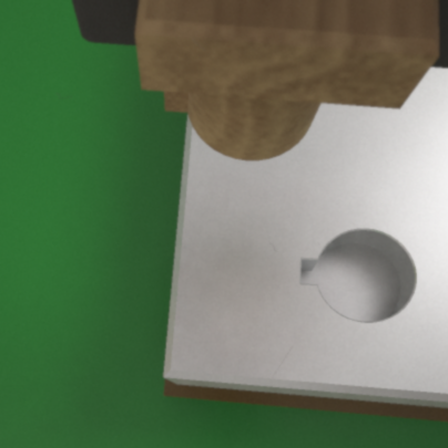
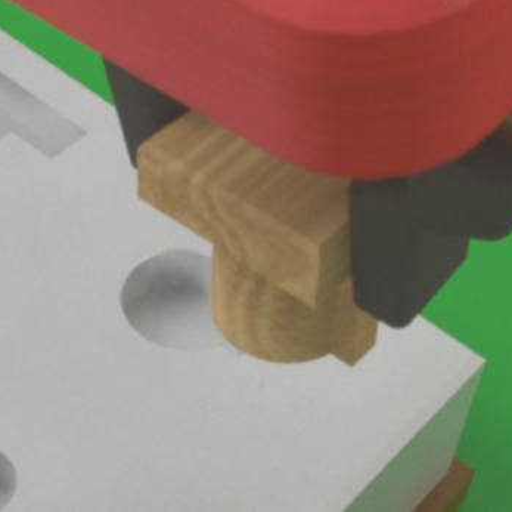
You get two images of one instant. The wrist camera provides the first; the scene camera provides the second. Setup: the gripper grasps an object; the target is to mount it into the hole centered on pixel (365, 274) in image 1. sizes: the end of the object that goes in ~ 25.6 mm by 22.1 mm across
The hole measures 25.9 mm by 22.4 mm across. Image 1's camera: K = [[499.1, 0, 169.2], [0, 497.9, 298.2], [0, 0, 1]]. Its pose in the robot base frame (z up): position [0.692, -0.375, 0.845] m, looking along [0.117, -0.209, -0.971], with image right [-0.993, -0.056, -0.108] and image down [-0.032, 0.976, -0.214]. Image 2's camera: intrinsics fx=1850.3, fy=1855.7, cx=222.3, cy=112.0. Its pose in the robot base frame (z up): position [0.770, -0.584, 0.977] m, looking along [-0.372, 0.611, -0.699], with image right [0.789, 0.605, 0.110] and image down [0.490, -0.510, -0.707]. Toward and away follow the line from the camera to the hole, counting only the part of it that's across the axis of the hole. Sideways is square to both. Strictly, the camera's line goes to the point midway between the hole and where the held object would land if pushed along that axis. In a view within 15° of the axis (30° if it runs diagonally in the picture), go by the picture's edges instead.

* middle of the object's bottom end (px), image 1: (249, 106)
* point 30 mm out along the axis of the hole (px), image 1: (411, 230)
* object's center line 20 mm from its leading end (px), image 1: (269, 19)
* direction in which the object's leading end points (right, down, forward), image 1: [0.02, 0.22, 0.98]
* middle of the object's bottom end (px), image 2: (283, 311)
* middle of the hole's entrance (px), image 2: (185, 298)
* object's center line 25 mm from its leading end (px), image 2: (294, 189)
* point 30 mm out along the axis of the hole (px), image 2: (203, 181)
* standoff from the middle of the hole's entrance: 38.5 mm
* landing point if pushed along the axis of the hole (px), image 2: (252, 461)
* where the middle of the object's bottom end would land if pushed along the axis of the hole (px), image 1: (242, 197)
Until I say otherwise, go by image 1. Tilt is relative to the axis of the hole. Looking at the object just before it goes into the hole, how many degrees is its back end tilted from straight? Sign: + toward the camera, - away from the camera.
-2°
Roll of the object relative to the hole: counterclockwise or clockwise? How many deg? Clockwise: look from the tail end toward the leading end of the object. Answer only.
clockwise, 1°
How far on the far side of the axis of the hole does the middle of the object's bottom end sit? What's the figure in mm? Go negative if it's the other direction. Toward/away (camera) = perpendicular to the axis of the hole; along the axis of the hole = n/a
6.9
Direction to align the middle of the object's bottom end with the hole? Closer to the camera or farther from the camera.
closer
